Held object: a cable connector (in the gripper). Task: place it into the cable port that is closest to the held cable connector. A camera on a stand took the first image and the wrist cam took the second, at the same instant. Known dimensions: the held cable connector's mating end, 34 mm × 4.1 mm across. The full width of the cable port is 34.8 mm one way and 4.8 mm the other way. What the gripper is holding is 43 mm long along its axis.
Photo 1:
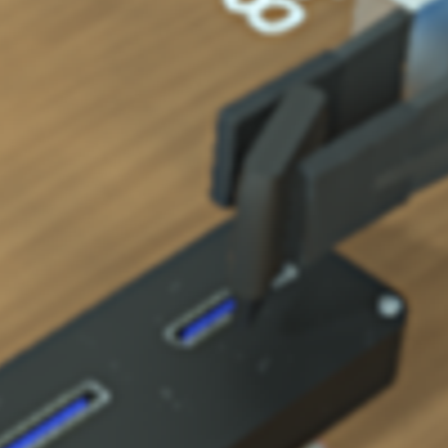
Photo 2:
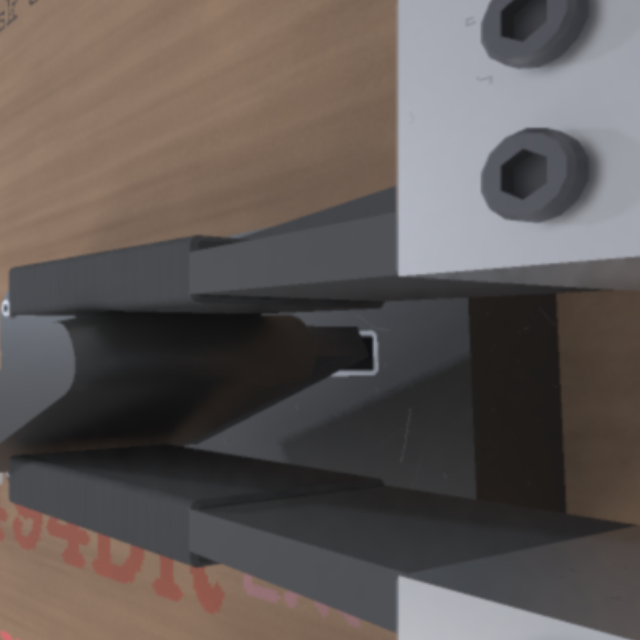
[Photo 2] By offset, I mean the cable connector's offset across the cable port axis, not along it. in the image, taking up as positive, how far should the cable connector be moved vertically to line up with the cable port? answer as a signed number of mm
+5.1 mm
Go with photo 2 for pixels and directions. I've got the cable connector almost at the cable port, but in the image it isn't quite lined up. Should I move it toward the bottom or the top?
top
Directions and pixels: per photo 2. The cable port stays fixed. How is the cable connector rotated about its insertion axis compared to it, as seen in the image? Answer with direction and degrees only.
counterclockwise 22 degrees
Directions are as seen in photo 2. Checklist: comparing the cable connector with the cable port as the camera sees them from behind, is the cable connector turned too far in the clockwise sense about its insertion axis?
No
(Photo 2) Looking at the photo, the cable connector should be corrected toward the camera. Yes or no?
No
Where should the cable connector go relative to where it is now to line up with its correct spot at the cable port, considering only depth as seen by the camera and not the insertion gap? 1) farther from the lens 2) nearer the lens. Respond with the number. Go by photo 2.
1
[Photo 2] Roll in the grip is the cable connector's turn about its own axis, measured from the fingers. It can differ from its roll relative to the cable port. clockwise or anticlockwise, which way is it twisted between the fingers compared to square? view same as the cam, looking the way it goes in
anticlockwise
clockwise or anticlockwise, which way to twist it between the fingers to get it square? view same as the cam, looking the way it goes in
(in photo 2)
clockwise
